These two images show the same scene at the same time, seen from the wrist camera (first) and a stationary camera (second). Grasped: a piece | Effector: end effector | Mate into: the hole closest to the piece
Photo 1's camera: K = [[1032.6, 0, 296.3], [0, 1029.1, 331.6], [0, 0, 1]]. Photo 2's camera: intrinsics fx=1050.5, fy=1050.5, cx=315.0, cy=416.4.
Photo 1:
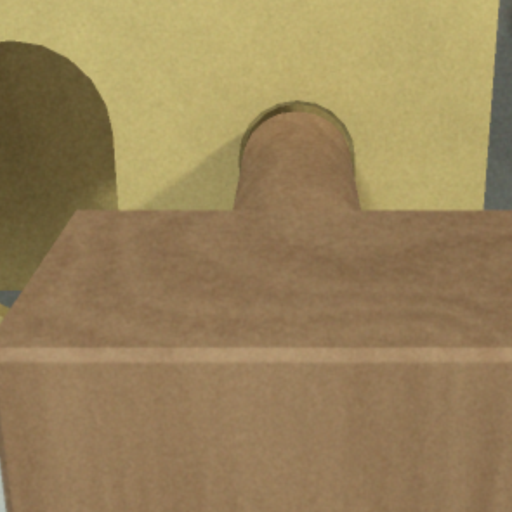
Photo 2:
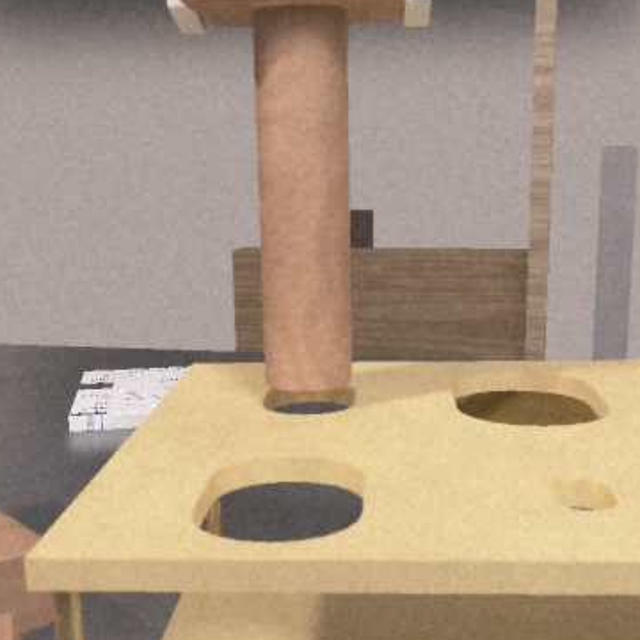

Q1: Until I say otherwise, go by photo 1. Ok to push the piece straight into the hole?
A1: Yes. It's lined up and straight, so slide it straight in.
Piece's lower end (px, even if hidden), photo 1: (296, 197)
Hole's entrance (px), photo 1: (297, 191)
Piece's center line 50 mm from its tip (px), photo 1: (296, 272)
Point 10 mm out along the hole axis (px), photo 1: (296, 203)
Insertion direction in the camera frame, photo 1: [0.00, -0.40, 0.92]
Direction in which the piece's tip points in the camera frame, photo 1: [0.00, -0.40, 0.92]
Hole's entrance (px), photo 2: (310, 397)
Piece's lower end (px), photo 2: (309, 379)
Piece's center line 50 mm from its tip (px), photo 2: (305, 208)
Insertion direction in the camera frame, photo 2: [0.02, 0.97, 0.25]
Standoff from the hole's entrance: 5.2 mm
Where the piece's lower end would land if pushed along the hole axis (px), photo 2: (310, 397)
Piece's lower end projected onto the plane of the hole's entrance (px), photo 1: (296, 191)
